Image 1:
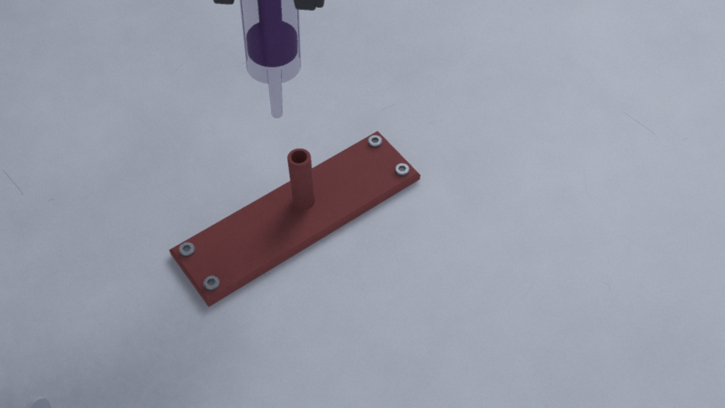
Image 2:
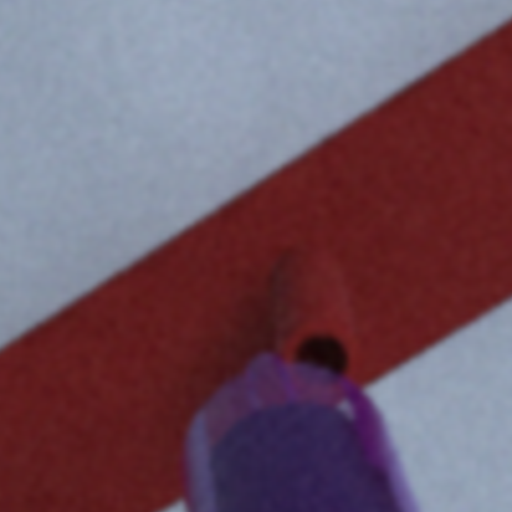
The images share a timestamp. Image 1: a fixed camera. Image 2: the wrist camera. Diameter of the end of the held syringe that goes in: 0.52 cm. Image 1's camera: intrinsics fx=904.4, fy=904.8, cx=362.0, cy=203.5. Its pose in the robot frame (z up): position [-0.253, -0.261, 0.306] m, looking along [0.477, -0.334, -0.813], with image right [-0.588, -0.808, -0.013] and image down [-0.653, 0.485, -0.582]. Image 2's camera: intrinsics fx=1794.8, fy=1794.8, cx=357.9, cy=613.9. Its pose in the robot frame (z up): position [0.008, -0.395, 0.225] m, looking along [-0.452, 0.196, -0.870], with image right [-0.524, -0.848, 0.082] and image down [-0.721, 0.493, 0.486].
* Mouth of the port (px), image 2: [320, 361]
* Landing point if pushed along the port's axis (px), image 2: [260, 311]
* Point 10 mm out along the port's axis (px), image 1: [297, 140]
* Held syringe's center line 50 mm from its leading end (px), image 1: [269, 8]
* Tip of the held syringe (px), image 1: [277, 114]
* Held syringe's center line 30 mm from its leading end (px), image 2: [294, 487]
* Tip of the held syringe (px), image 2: [266, 373]

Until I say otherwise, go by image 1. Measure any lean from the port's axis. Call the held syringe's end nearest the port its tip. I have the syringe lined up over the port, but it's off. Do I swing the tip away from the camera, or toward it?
Away from the camera.
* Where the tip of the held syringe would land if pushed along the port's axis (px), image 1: [281, 145]

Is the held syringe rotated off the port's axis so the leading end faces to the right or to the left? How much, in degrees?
Left, 3 degrees

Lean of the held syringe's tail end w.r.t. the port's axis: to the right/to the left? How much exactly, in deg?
Right, 3 degrees
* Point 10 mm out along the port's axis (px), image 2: [326, 394]
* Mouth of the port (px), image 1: [299, 156]
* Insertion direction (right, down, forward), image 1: [0.01, 0.58, 0.81]
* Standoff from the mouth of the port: 18.5 mm

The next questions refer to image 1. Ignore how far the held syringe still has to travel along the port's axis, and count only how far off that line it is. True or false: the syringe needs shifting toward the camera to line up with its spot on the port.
True

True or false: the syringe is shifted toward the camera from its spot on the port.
False
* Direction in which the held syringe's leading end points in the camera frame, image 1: [-0.03, 0.61, 0.79]

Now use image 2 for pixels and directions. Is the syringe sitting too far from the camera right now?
No
